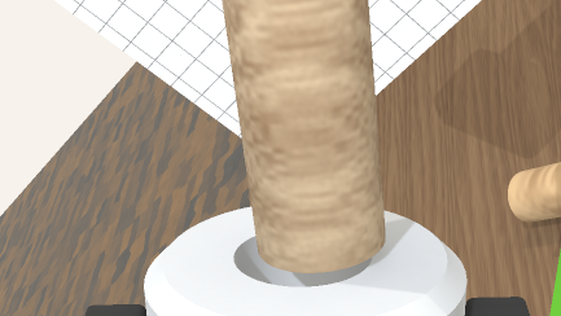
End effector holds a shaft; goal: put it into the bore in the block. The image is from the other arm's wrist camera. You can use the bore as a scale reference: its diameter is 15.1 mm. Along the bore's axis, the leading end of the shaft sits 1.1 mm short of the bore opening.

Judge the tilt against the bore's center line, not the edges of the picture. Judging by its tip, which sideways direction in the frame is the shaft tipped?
Right
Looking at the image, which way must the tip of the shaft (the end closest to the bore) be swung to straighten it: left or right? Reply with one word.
left
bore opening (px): [302, 255]
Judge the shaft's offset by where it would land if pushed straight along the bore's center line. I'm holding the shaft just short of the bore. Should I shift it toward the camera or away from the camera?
I should shift it toward the camera.
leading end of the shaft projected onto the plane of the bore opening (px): [321, 251]
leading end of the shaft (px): [321, 242]
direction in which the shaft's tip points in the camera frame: [0.11, 0.84, 0.53]
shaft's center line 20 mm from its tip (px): [301, 62]
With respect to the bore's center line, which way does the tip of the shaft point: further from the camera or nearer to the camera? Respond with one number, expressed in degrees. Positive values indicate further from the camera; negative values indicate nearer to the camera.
2
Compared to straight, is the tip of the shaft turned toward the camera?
No
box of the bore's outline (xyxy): [233, 227, 372, 286]
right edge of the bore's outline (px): [372, 254]
